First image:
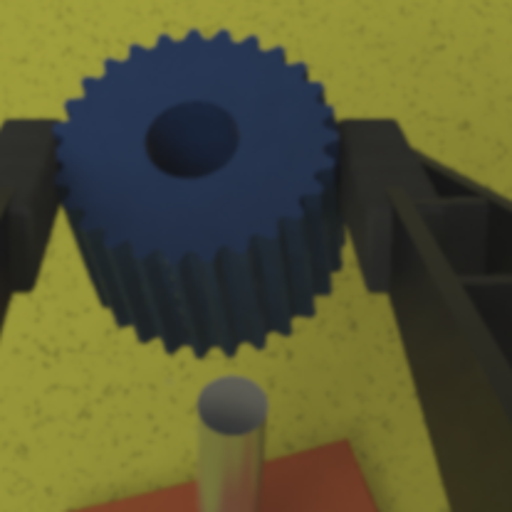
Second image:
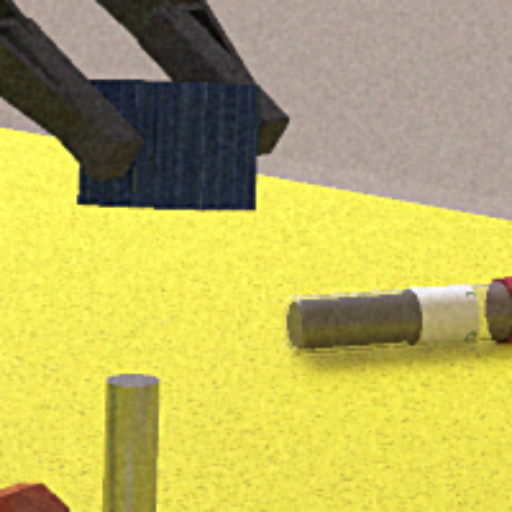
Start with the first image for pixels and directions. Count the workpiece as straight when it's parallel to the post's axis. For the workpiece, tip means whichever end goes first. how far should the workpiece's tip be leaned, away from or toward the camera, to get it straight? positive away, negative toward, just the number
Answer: -5°
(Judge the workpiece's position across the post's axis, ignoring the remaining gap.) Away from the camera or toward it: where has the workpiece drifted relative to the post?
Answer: Away from it
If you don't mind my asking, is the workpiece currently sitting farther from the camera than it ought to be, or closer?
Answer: farther
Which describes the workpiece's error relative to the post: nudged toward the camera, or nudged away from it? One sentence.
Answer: It's nudged away from the camera.
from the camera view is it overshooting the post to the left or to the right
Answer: to the left
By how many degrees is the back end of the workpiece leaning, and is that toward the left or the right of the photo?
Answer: 7°, toward the left.
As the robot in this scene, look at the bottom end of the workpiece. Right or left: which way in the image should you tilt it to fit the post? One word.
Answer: left
